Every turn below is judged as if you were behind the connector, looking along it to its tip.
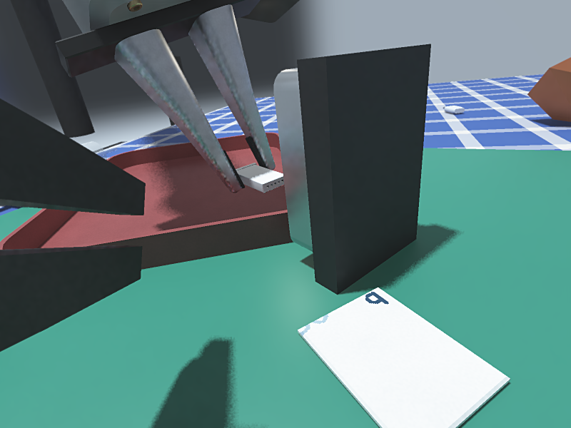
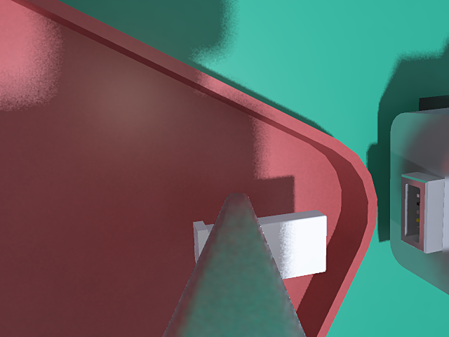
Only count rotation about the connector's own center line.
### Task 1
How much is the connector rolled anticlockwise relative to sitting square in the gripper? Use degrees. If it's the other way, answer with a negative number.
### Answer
+11
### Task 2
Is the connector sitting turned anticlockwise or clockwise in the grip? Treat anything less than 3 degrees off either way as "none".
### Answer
anticlockwise
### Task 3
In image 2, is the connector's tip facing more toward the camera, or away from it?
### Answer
away
